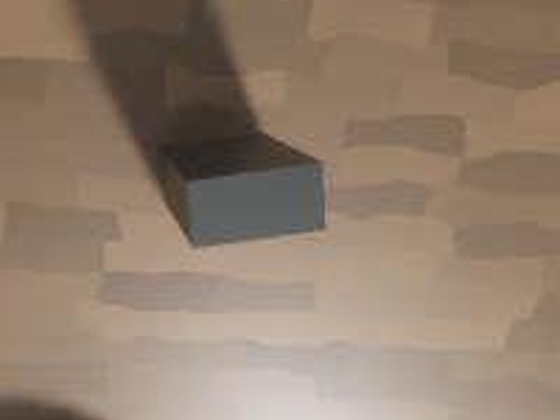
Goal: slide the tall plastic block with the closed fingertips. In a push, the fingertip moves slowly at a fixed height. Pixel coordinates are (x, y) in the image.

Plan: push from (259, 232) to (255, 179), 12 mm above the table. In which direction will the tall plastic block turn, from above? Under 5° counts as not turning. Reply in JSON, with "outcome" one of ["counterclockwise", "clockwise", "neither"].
{"outcome": "counterclockwise"}
